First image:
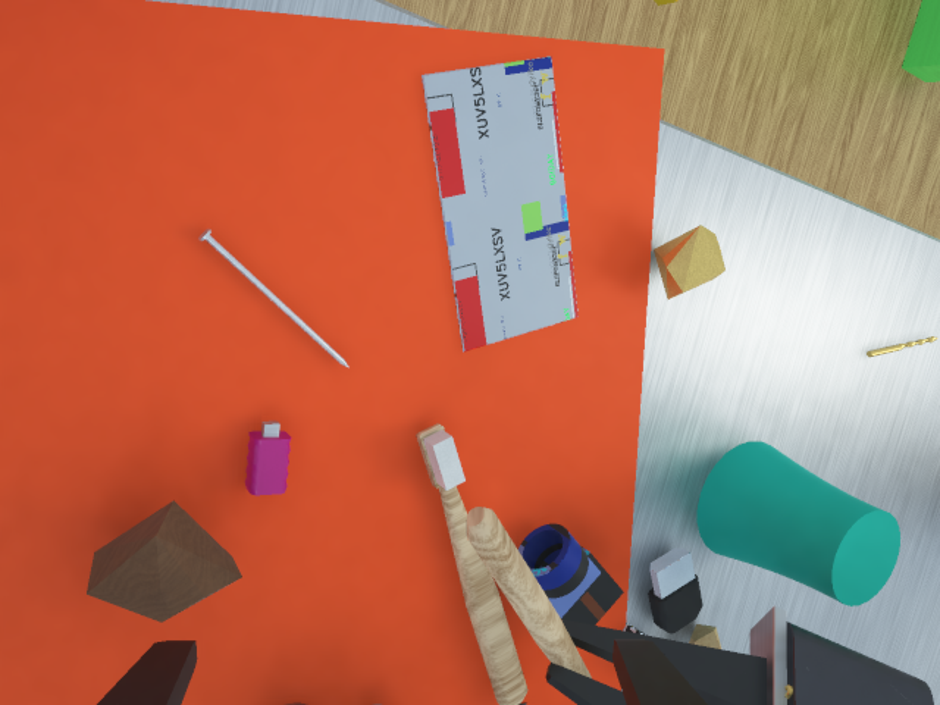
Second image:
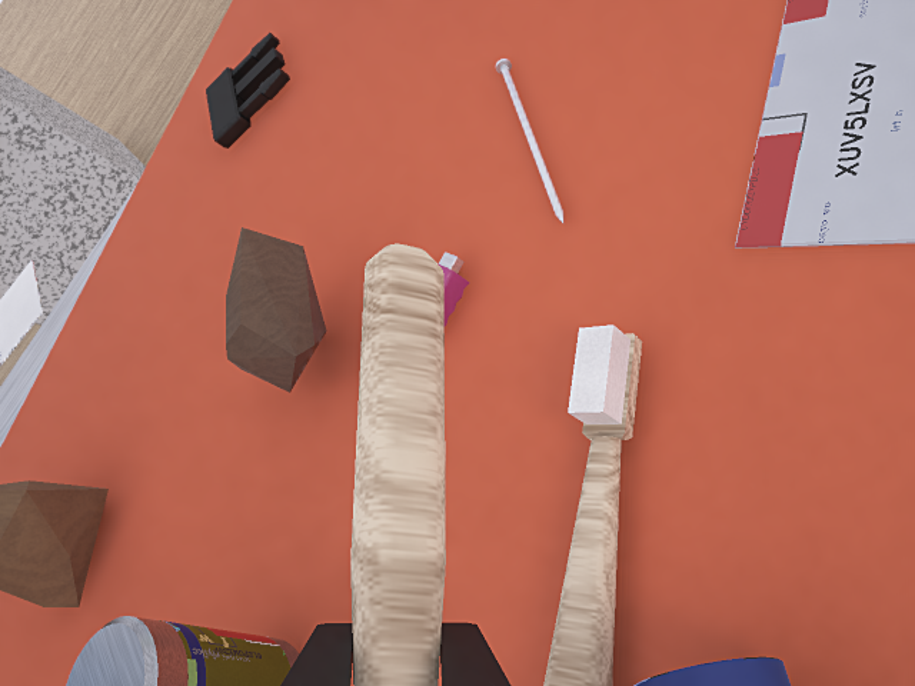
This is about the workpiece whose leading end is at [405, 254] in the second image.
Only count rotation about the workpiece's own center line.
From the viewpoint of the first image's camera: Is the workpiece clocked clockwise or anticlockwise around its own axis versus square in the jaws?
Anticlockwise
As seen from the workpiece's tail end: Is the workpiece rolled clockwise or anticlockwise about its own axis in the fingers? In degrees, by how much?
19 degrees clockwise
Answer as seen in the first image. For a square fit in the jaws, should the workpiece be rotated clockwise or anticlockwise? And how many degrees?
19 degrees clockwise
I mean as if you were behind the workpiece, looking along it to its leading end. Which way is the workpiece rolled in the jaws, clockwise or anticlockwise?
Clockwise
